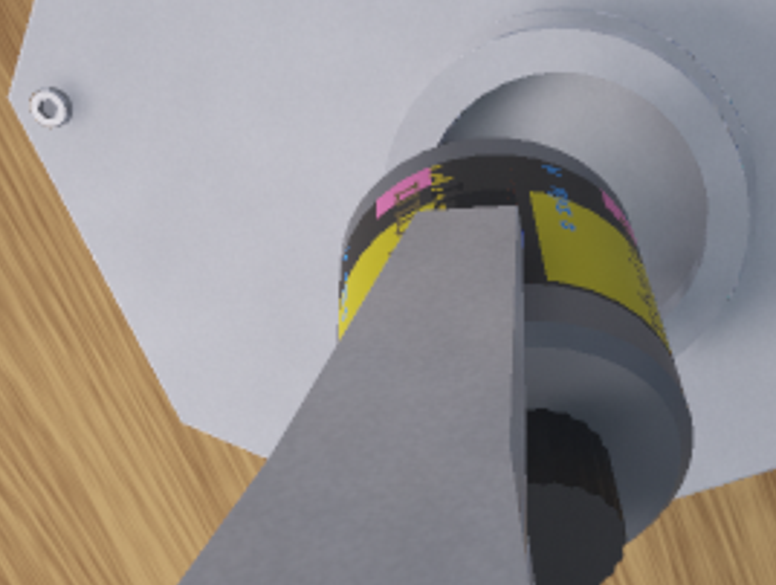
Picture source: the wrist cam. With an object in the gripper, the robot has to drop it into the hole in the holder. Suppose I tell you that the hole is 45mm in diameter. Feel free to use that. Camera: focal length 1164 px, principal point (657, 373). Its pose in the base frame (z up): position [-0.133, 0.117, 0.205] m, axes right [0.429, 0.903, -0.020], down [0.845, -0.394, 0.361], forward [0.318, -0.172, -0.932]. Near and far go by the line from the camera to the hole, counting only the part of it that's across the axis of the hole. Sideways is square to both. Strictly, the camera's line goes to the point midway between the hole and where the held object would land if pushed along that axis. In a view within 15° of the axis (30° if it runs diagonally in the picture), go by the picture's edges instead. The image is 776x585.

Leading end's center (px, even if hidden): (490, 260)
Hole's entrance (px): (564, 219)
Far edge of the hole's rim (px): (505, 339)
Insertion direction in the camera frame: [0.02, -0.36, 0.93]
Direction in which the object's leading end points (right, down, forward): [-0.19, -0.64, 0.75]
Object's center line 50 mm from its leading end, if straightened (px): (418, 387)
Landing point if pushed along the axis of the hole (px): (502, 238)
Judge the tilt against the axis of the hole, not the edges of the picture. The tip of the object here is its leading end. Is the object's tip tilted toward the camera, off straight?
Yes.
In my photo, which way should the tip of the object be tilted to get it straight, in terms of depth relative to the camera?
Away from the camera
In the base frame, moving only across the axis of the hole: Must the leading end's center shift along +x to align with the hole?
Yes
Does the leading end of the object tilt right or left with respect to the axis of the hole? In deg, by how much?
Left, 19 degrees
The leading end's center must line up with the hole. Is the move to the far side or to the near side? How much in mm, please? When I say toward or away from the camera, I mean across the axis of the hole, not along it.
Near side, 7.3 mm
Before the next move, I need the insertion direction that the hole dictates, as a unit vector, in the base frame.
[0.00, 0.00, -1.00]
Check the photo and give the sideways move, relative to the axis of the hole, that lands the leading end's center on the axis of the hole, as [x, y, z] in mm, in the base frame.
[1.4, 10.3, 0.0]
